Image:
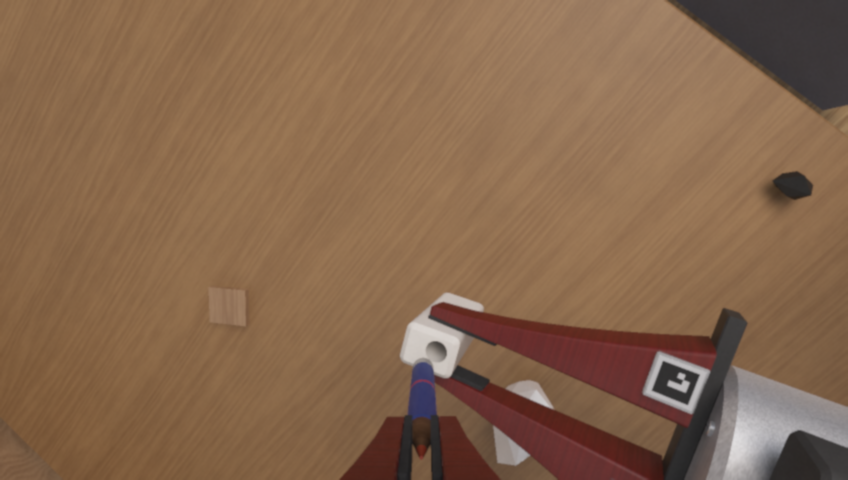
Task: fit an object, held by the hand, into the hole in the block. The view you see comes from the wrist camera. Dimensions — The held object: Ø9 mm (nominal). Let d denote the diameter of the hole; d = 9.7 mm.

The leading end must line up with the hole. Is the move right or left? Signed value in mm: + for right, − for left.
5

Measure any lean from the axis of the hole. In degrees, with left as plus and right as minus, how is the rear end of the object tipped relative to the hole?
-17°

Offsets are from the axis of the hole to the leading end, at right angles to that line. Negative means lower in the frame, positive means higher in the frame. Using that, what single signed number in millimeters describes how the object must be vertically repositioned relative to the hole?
+7 mm

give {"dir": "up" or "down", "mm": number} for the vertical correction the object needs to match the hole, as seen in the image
{"dir": "up", "mm": 7}

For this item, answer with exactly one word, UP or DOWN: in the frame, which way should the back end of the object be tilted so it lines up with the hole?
DOWN

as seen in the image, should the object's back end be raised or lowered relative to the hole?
it should be lowered.

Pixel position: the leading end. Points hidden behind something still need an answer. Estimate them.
[423, 367]

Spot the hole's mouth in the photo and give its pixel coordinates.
[436, 351]

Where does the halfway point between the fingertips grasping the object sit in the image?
[421, 435]

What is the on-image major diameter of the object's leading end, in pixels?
16 px

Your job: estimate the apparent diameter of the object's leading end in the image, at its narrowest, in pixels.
16 px

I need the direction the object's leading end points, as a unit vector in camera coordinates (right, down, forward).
[0.00, 0.03, 1.00]

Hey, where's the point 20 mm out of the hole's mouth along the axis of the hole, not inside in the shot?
[422, 369]

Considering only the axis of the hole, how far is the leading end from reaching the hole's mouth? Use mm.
3 mm

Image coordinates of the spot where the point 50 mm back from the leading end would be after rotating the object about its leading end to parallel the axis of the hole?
[378, 424]

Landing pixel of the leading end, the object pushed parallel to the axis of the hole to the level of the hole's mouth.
[425, 365]
